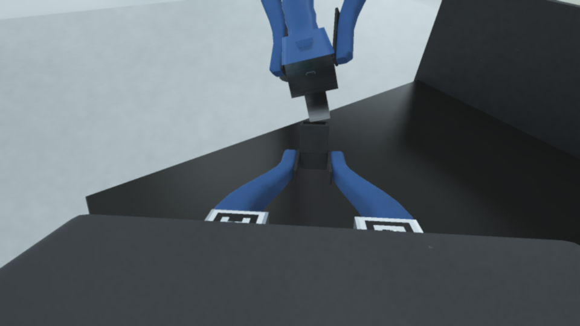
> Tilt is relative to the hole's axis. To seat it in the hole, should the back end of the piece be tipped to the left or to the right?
right
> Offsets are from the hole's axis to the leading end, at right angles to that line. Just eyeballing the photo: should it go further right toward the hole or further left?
It should go further left.
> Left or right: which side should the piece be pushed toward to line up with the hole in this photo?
left
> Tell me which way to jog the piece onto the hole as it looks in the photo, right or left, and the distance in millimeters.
Left, 3 millimeters
